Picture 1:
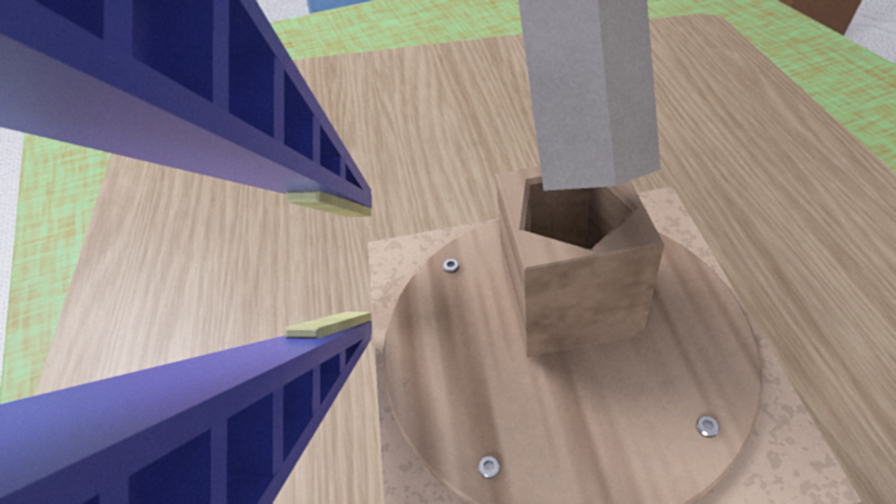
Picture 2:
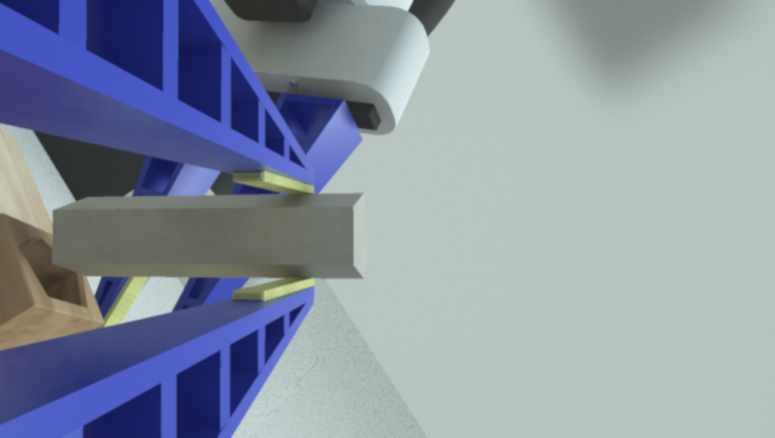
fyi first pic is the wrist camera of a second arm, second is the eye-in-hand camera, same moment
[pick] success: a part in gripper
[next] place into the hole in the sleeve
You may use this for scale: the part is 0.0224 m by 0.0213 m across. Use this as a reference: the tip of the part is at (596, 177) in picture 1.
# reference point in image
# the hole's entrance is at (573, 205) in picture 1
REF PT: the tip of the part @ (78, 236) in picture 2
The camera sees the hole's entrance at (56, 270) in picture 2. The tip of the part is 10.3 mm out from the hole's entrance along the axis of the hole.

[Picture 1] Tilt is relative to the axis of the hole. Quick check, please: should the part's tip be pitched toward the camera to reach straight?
No

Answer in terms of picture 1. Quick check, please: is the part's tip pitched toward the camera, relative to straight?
Yes

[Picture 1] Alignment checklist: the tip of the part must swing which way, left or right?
left

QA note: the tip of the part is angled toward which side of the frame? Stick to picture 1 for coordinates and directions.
Right

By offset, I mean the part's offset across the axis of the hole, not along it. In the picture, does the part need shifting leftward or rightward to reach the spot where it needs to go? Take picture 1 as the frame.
It needs shifting leftward.

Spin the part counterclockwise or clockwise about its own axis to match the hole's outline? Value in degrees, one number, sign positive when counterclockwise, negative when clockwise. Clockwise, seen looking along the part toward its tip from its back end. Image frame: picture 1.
0

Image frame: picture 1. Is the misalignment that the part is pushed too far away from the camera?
No

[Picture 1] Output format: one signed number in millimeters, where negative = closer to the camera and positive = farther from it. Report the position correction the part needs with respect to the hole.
2.5
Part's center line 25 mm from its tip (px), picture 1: (581, 42)
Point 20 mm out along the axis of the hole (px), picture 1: (578, 128)
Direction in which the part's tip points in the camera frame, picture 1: [0.17, 0.95, 0.25]
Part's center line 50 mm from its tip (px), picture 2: (251, 236)
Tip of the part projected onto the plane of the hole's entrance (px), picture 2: (45, 256)
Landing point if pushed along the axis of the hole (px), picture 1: (593, 214)
